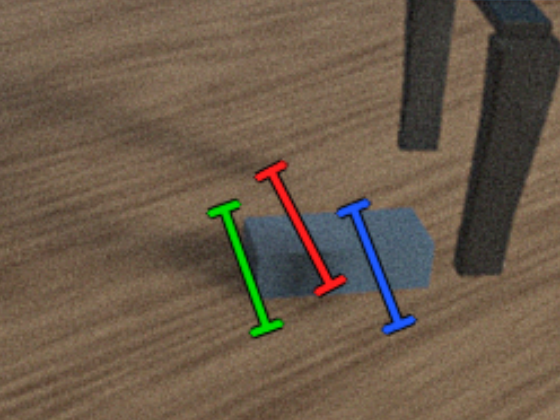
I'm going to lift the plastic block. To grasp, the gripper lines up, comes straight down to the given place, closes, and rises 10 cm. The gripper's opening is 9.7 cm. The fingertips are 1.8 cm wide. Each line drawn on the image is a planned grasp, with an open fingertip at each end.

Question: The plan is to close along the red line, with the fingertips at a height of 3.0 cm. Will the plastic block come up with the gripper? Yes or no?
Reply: No
